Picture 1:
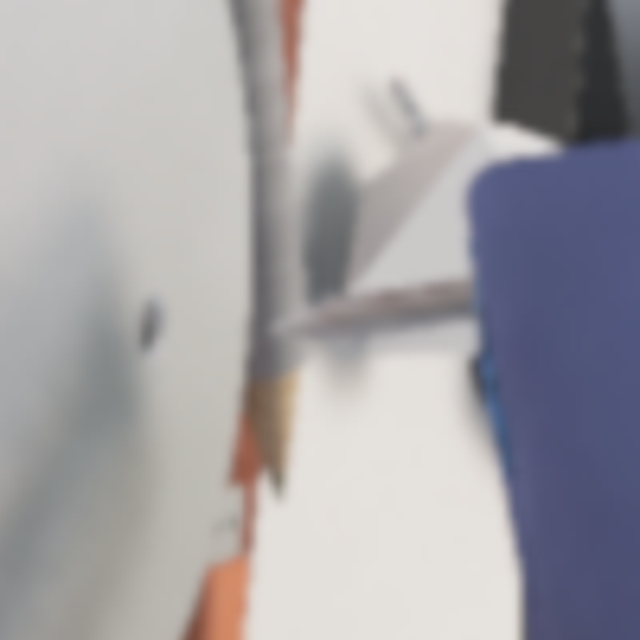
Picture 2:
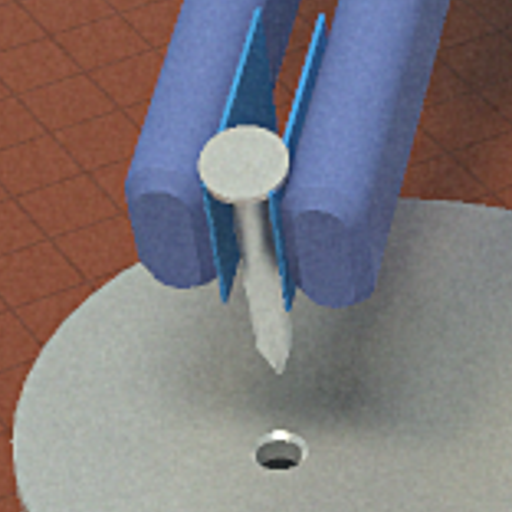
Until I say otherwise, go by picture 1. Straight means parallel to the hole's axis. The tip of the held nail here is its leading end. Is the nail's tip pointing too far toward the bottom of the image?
Yes

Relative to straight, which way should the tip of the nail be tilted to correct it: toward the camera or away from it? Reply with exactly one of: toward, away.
away
